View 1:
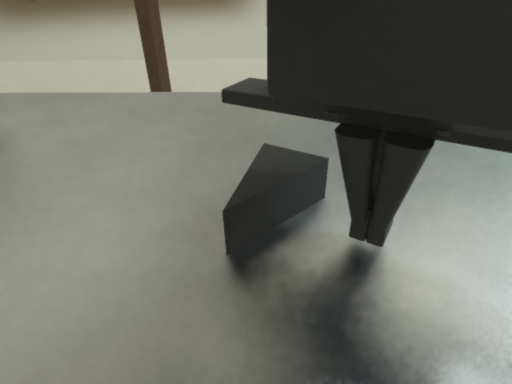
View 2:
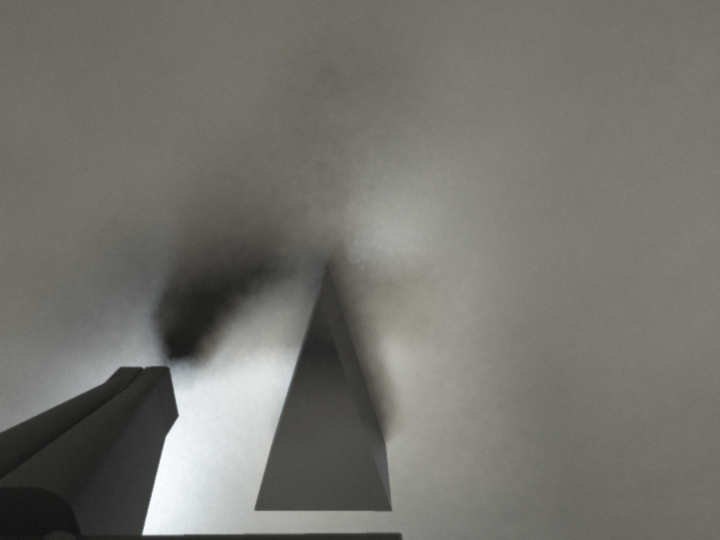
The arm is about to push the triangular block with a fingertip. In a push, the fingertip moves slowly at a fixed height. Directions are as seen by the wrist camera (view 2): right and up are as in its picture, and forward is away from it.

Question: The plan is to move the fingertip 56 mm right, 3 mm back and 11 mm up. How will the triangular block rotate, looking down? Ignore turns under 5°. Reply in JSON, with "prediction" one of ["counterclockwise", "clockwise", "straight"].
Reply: {"prediction": "clockwise"}

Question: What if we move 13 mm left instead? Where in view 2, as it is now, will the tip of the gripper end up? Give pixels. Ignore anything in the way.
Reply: (105, 391)
